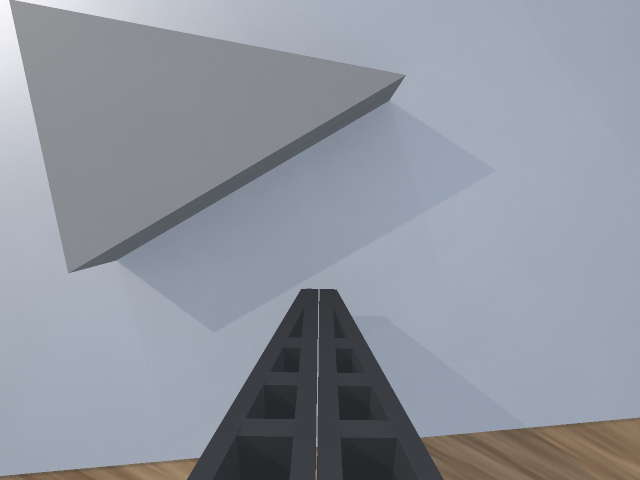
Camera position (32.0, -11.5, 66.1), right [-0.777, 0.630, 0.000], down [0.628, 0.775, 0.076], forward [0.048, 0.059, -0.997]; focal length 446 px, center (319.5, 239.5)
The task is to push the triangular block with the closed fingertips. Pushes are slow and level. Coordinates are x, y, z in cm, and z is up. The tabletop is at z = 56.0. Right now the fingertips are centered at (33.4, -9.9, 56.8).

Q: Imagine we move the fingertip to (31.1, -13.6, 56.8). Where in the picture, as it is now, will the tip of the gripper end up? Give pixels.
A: (289, 95)

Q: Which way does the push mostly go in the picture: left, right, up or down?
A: up

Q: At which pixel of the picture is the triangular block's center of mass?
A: (177, 127)

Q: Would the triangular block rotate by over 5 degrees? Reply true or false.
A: true
